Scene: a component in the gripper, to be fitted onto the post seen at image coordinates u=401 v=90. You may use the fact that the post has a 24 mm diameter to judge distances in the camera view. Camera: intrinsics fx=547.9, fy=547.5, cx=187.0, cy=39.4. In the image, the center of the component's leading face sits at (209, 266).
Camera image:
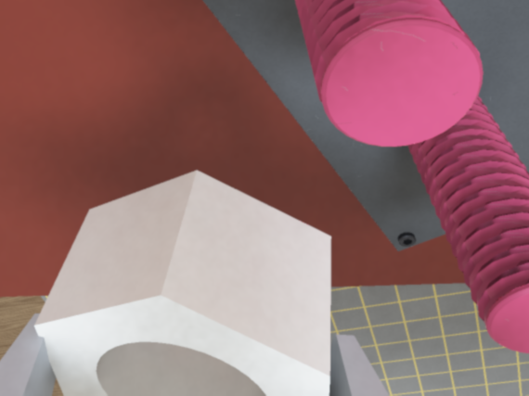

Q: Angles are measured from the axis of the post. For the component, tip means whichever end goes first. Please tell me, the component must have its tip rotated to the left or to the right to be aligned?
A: To the left.
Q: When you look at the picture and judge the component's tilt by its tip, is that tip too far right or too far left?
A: The tip is too far right.
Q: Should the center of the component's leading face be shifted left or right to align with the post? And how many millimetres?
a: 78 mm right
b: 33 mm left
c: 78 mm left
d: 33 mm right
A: d
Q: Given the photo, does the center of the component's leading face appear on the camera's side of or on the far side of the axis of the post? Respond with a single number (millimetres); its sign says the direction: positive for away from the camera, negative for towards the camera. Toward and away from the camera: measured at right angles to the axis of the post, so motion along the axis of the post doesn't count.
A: 25
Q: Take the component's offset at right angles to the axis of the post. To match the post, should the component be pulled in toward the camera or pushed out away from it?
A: Pulled in
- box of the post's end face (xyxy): [326, 26, 479, 146]
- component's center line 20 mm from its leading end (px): (182, 392)
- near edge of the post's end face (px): (399, 27)
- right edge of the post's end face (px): (479, 79)
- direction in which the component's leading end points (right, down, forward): [0.22, -0.52, 0.82]
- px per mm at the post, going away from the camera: 5.4
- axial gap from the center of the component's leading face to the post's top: 8 mm
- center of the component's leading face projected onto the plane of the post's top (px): (210, 227)
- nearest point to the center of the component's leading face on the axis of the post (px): (417, 125)
